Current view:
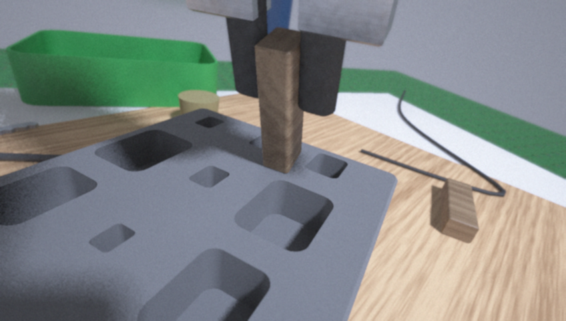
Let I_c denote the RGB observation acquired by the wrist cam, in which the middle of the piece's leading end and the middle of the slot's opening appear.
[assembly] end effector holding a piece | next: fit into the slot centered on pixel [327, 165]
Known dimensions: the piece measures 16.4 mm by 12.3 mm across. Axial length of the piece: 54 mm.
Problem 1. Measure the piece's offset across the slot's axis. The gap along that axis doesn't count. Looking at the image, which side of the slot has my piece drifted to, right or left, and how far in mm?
Left, 20.6 mm
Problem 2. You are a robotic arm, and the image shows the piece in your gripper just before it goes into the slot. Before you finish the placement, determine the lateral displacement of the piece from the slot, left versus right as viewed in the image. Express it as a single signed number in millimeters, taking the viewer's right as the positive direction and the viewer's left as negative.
-20.6 mm
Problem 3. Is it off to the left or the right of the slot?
left
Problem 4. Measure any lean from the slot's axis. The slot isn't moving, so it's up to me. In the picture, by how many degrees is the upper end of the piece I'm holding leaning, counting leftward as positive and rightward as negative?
5°
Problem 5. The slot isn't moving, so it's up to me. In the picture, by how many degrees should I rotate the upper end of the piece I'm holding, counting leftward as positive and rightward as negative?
-5°
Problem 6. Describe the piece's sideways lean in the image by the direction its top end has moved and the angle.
Left, 5°
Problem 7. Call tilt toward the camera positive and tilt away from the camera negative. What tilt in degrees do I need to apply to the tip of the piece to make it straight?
+18°
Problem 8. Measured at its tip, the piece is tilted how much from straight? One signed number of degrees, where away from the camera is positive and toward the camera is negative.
+18°
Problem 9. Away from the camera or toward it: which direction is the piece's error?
Toward the camera.
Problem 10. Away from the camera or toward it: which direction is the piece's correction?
Away from the camera.
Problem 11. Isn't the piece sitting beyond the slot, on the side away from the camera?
No
